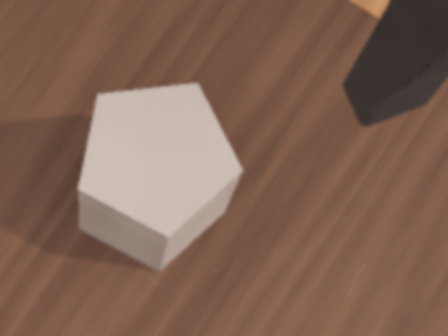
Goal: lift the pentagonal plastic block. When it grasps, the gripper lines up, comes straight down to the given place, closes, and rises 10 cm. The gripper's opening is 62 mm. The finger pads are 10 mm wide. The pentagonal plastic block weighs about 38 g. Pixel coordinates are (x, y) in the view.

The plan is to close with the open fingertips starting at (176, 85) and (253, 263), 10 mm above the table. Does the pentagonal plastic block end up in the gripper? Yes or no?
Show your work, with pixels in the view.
Way in: clear.
The fingers overlap it by 19 mm from their tips.
Width at the pads: 32 mm
Once gripped, the pads press on it about 20° from head-on.
Weight: about 38 g
Center of mass: (152, 177), 19 mm horizontally from the middle of where it's gripped
The pads can hold that.
Answer: Yes
